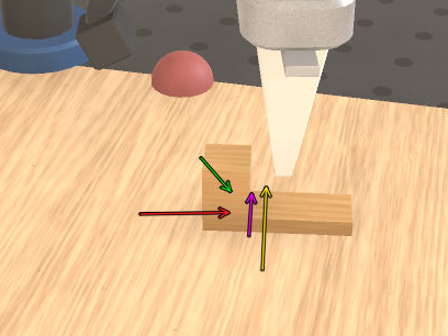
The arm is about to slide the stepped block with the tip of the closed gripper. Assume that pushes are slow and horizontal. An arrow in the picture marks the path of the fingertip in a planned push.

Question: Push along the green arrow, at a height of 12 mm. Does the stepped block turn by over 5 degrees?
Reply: Yes.
